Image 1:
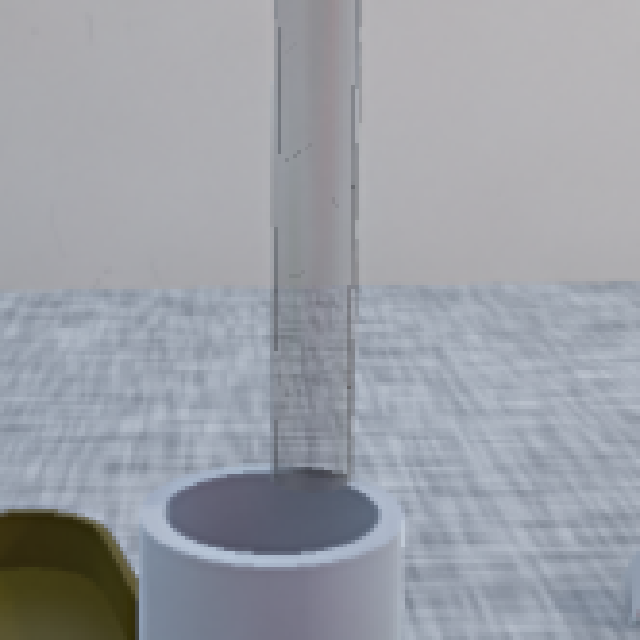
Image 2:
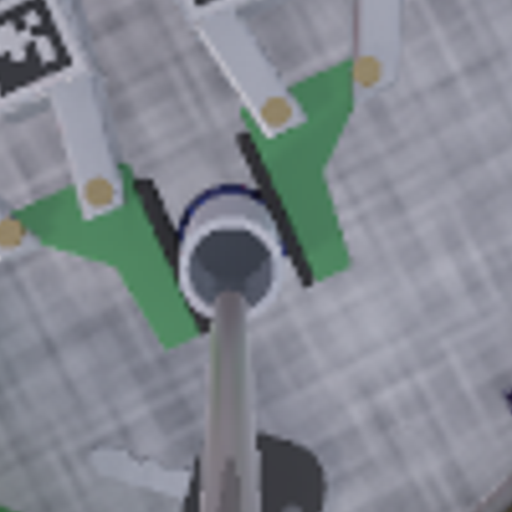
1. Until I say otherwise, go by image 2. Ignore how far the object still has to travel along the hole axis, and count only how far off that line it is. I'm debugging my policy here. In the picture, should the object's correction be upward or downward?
Upward
